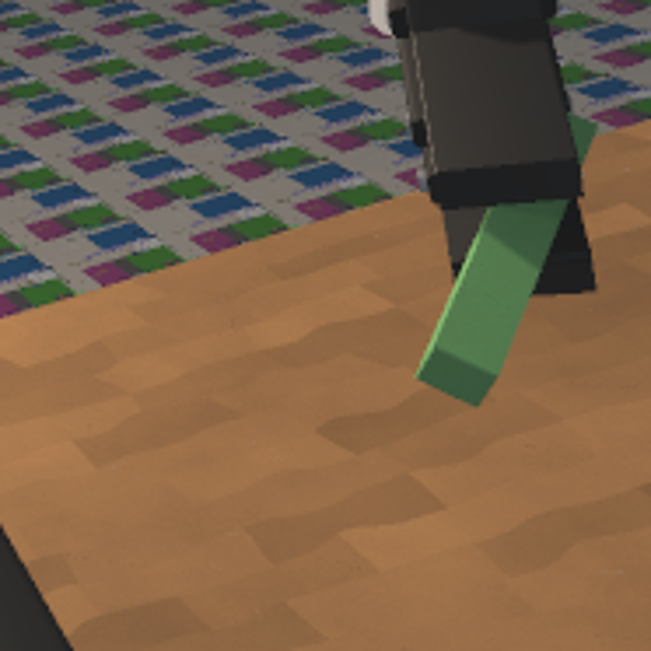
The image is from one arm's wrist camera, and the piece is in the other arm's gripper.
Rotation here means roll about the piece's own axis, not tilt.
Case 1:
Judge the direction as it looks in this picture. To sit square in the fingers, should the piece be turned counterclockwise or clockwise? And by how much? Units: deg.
Counterclockwise, 25 deg
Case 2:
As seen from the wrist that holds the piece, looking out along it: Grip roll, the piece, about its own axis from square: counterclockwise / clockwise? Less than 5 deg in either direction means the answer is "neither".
Counterclockwise
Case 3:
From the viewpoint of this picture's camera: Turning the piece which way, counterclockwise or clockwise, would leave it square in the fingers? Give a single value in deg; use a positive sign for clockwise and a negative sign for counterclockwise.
-25
